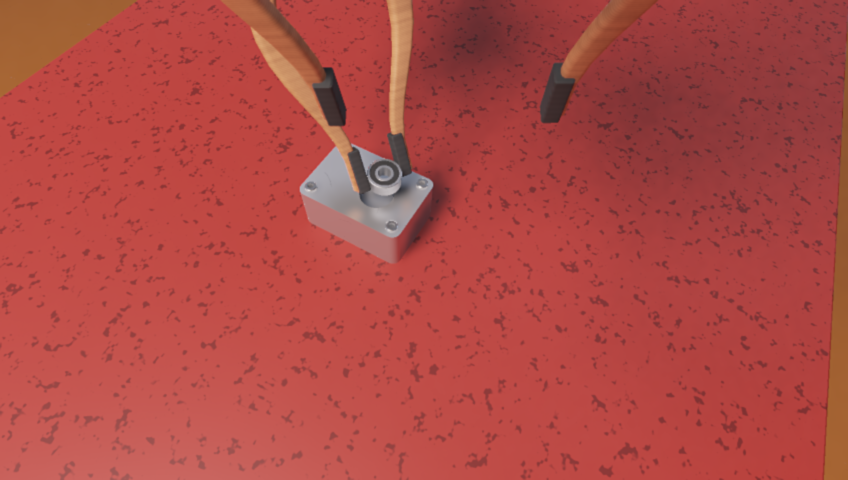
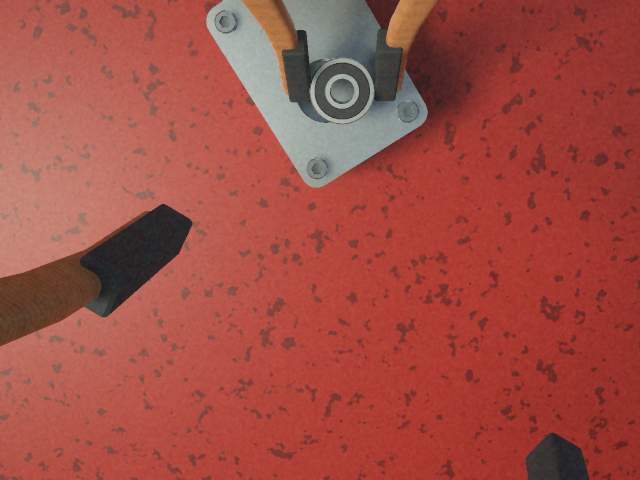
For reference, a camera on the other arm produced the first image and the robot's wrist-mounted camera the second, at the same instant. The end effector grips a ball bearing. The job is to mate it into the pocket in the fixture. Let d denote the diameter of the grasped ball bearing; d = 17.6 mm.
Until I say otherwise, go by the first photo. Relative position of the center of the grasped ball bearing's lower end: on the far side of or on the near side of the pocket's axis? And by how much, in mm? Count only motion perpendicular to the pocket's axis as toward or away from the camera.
far side, 2.0 mm

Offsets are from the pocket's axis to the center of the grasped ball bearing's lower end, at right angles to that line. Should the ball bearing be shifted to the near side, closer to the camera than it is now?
Yes

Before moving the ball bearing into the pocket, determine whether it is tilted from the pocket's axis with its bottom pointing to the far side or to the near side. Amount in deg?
far side, 7 degrees

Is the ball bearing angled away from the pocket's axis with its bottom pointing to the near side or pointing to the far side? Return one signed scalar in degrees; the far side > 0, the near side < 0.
7

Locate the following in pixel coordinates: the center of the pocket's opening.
(376, 193)

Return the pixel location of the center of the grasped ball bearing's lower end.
(384, 180)

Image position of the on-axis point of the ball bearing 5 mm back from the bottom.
(384, 175)

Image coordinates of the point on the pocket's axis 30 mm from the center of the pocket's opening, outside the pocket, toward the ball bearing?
(373, 155)

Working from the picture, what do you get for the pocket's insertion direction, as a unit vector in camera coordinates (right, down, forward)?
[-0.04, 0.53, 0.85]

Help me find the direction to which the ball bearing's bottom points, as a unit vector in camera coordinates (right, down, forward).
[-0.09, 0.43, 0.90]

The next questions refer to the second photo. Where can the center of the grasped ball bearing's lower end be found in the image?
(342, 89)

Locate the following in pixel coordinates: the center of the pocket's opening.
(326, 91)

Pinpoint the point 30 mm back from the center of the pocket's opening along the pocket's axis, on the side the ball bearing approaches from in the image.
(322, 85)

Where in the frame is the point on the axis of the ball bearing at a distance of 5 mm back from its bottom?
(342, 90)

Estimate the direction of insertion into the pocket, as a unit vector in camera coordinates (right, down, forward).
[0.04, -0.20, 0.98]

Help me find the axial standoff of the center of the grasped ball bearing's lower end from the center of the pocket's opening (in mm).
7.9 mm

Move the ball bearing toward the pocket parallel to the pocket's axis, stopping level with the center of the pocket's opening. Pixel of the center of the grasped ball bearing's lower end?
(342, 90)

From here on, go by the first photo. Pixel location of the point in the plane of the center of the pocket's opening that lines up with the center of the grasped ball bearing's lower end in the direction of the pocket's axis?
(384, 190)
